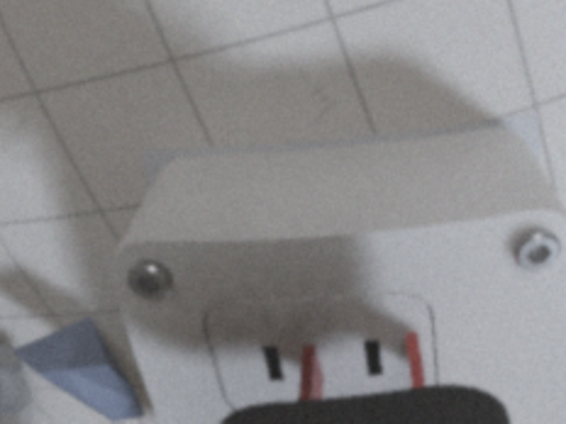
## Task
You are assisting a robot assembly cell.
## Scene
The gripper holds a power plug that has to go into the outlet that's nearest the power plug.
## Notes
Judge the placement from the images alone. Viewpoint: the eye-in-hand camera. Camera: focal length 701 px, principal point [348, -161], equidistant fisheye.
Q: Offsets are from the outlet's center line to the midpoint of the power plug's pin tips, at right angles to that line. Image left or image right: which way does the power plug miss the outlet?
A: Image right

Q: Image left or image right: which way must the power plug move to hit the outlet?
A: Image left

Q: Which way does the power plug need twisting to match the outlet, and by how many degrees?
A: Clockwise, 3°

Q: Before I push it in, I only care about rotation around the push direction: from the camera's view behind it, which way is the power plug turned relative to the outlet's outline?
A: Counterclockwise

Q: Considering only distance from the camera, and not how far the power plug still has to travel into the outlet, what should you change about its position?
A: Move it farther from the camera

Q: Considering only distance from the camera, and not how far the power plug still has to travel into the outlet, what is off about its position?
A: It is too close to the camera
